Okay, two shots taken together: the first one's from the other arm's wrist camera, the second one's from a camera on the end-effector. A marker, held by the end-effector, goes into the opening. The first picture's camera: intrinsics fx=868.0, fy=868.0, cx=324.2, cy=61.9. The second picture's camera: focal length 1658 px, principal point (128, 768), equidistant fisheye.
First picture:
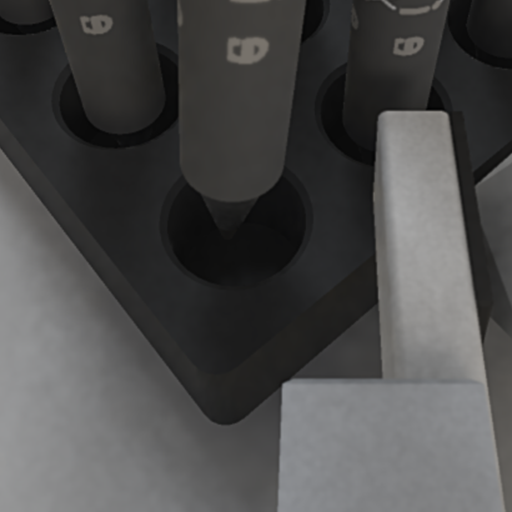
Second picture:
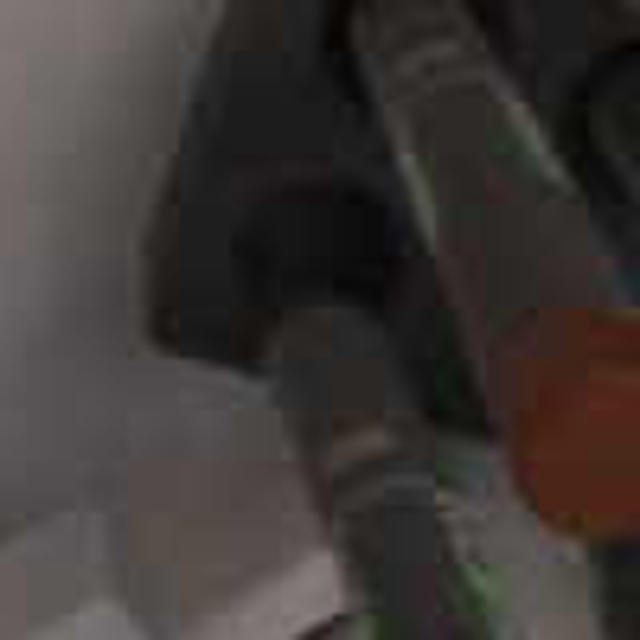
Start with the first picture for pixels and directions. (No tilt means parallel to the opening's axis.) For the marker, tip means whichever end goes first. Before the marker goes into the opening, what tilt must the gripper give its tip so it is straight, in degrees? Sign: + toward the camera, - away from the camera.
-4°

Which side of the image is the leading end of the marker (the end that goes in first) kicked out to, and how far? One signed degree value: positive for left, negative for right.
5°

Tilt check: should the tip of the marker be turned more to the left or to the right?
right

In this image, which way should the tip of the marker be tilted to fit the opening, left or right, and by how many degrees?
Right, 5 degrees

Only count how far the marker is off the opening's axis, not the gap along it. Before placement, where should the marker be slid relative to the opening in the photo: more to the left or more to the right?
It should be slid more to the right.

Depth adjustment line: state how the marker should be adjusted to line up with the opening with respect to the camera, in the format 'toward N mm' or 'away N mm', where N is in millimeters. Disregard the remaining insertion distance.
away 4 mm

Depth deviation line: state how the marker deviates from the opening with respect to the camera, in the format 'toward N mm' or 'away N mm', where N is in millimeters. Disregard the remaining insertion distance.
toward 4 mm

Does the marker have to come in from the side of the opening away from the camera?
No
